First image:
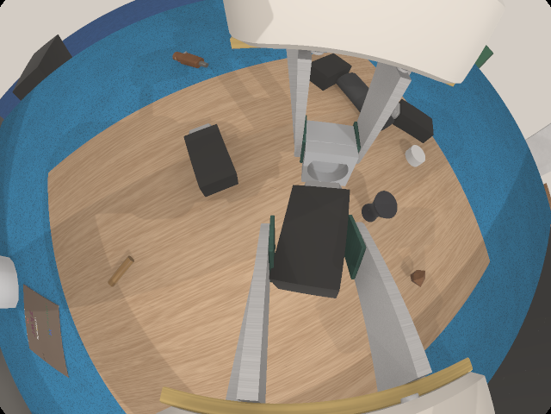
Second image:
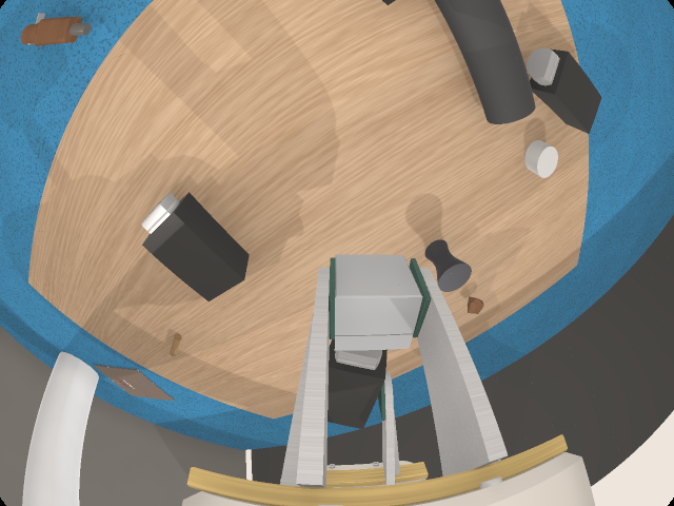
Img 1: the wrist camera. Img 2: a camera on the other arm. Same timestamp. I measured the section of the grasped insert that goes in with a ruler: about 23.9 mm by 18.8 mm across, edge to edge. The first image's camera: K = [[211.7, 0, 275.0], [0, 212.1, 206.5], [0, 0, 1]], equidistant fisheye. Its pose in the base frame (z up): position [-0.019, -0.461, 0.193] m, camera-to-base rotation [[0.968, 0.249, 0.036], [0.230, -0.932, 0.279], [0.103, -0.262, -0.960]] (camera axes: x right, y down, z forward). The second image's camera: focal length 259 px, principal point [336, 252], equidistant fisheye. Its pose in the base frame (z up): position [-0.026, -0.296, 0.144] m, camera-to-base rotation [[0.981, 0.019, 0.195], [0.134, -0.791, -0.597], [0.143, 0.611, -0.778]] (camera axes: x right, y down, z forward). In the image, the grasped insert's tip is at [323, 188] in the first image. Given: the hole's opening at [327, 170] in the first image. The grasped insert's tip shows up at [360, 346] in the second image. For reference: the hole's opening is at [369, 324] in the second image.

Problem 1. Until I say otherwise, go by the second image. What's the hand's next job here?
Tilt the grasped insert's rear end 6° right and 6° to the far side, pivoting on its tip. Roll it 12° clockwise, as seen from its rear end. Shift the grasped insert 3 mm right and 2 mm to the far side. Then guide it straight in.
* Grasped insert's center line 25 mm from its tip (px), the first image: [317, 224]
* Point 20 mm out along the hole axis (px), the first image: [328, 197]
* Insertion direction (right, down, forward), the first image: [0.11, -0.89, 0.44]
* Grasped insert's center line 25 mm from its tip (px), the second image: [351, 377]
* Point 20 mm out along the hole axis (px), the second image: [365, 351]
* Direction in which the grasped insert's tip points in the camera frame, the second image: [0.14, -0.91, -0.39]
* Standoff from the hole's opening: 15 mm
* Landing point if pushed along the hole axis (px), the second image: [362, 326]
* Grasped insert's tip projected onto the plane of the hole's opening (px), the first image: [323, 169]
